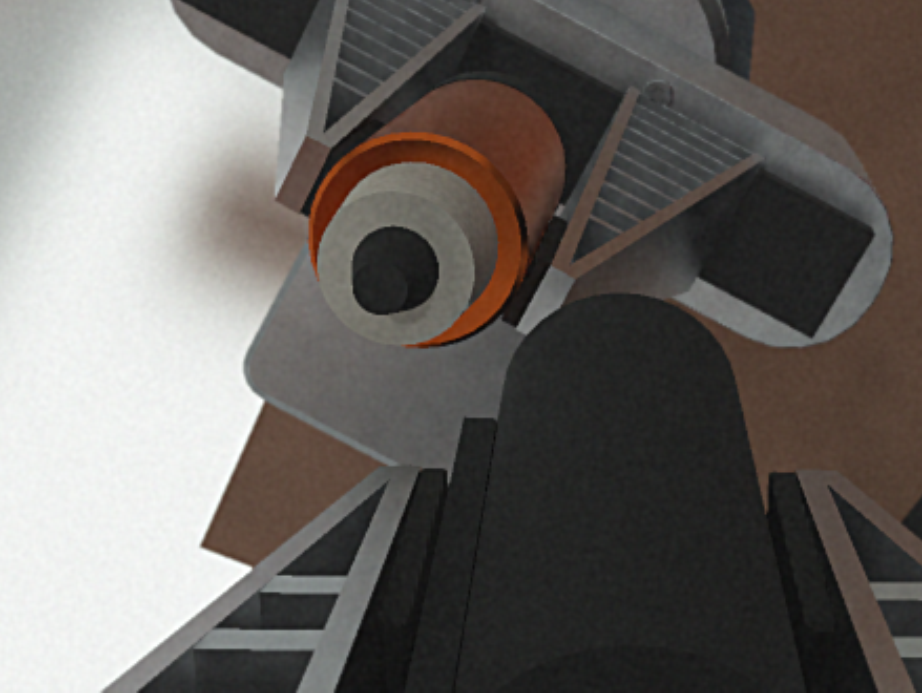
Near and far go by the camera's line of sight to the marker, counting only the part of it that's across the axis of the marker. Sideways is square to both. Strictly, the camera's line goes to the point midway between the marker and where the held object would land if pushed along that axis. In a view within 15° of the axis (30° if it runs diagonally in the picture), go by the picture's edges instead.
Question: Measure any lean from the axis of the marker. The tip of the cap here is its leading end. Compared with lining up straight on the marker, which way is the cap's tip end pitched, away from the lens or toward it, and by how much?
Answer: Toward the lens, 2°
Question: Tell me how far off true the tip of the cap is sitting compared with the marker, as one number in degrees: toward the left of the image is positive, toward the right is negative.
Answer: 5°
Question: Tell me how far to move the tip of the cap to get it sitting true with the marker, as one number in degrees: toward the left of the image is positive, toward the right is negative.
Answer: -5°
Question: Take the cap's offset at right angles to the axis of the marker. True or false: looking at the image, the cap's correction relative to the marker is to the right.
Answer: False
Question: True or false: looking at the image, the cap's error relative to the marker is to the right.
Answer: True
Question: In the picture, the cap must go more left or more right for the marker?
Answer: More left
